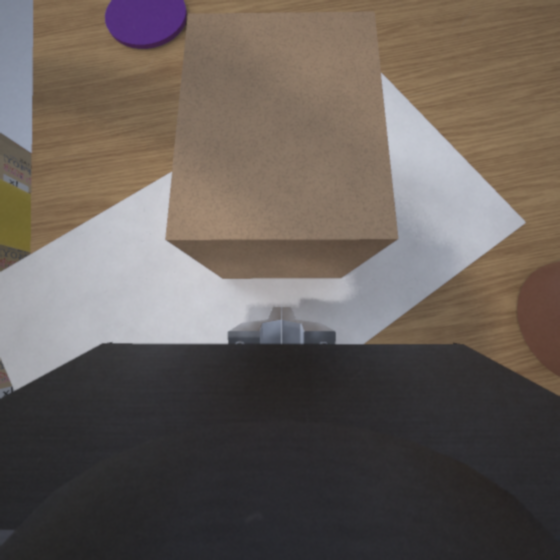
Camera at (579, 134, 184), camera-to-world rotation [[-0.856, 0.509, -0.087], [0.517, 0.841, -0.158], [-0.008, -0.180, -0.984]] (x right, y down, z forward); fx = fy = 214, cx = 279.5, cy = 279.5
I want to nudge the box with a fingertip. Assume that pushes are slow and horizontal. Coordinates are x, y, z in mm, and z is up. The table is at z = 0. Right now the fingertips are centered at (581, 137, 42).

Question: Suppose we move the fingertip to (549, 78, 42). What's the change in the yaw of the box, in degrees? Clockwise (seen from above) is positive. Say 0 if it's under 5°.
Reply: 0
